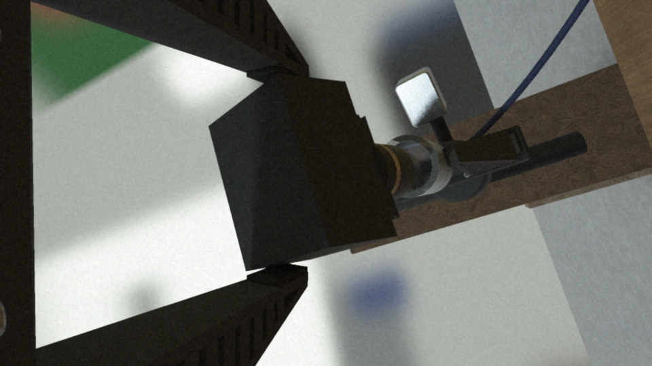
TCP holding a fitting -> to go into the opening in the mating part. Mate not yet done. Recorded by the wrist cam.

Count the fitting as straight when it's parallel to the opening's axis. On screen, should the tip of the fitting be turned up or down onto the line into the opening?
down

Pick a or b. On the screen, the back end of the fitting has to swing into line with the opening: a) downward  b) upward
b

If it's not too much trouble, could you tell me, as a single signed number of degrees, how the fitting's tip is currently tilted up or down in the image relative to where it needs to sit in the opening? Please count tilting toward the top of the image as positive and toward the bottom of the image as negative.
+2.0°

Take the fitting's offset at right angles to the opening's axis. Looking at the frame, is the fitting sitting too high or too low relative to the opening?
Too low

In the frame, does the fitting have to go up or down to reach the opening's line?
It has to go up in the frame.

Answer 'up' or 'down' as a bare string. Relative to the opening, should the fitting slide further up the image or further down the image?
up

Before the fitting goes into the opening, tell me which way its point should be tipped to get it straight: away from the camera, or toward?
Away

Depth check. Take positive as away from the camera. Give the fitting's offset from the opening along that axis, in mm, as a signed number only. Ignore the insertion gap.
+2

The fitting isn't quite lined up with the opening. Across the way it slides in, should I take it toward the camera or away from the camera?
toward

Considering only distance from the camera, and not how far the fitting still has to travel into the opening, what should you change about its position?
Move it closer to the camera
